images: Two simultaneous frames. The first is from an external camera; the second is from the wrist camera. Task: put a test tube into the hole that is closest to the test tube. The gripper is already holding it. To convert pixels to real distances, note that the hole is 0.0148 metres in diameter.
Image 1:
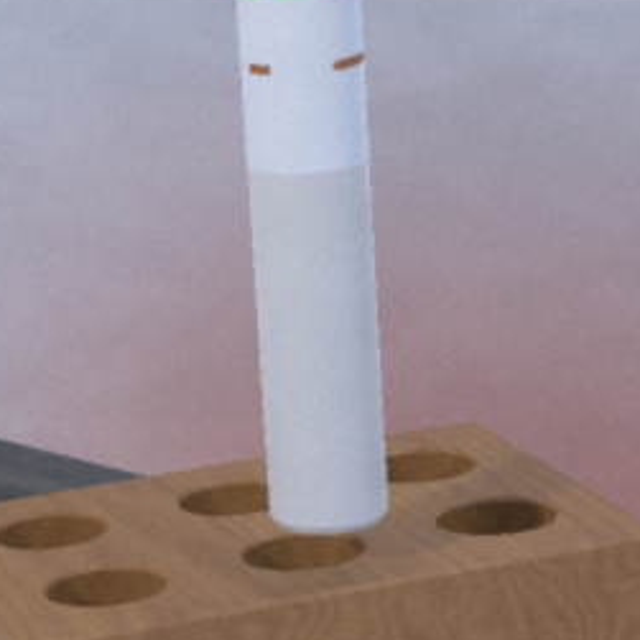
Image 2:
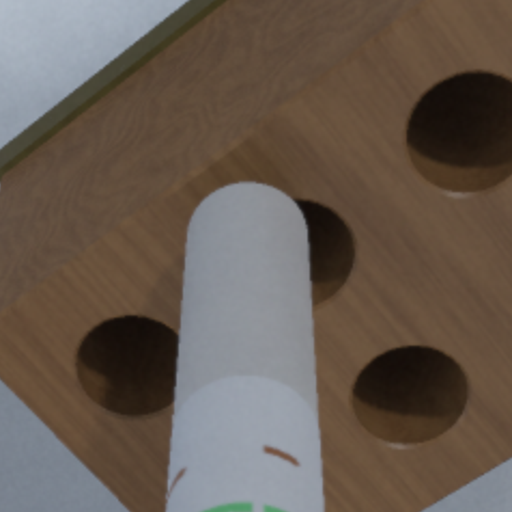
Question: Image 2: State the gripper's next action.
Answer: Move the test tube 5 mm right and 7 mm farther from the camera. Then guide it straight in.
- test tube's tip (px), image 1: (329,517)
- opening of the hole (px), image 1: (302,550)
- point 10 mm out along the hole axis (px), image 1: (296,472)
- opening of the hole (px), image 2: (293,257)
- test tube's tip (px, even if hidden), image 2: (247,234)
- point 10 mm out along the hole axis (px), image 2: (297,296)
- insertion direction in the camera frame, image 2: [0.04, -0.58, 0.81]
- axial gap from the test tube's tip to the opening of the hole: 6 mm
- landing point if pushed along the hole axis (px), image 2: (246,210)
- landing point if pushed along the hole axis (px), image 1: (333,568)
